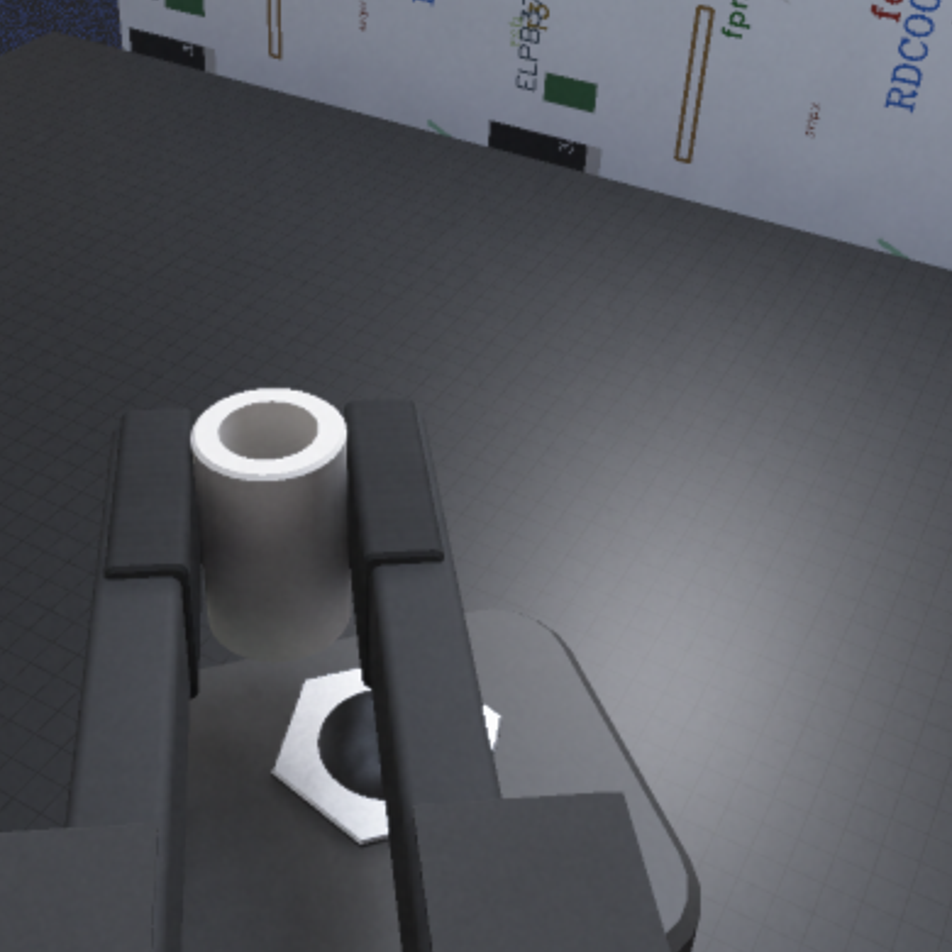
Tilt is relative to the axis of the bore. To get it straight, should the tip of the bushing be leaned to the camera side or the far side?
Lean it 2.0° to the far side.
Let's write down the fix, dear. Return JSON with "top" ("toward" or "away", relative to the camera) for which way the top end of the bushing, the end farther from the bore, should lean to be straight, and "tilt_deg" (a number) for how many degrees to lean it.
{"top": "toward", "tilt_deg": 2.0}
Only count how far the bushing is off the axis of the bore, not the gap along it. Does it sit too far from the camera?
Yes.
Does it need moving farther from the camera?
No.
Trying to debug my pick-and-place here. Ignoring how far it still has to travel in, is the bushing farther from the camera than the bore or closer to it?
Farther
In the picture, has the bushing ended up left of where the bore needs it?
Yes
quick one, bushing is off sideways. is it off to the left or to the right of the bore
to the left
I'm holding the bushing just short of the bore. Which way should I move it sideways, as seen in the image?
Right.
